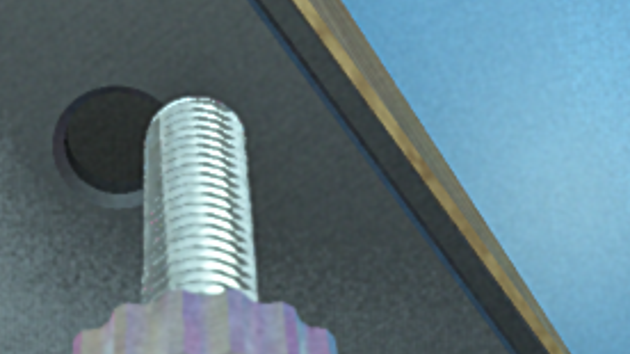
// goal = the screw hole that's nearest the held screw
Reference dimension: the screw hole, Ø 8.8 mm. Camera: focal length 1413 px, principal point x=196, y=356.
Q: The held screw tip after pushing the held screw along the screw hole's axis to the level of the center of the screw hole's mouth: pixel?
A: x=195, y=122
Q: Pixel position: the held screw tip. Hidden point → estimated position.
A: x=195, y=138
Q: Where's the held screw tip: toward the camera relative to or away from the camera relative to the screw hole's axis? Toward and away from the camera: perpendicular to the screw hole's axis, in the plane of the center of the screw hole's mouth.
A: Toward
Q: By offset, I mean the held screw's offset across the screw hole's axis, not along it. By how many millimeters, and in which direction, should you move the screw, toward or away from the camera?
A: 3 mm away from the camera
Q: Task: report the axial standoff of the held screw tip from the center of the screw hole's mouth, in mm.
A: 4
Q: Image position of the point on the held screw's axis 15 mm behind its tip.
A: x=198, y=249
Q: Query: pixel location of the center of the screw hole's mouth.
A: x=117, y=148
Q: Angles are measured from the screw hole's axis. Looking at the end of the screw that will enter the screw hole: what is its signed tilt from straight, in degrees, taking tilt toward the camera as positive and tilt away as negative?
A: 10°
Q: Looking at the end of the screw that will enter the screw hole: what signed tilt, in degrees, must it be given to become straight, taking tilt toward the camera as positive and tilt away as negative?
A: -10°
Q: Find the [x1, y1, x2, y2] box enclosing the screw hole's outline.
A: [63, 96, 171, 198]
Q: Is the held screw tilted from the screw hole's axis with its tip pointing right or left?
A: Left
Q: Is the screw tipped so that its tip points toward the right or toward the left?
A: Its tip points toward the left.
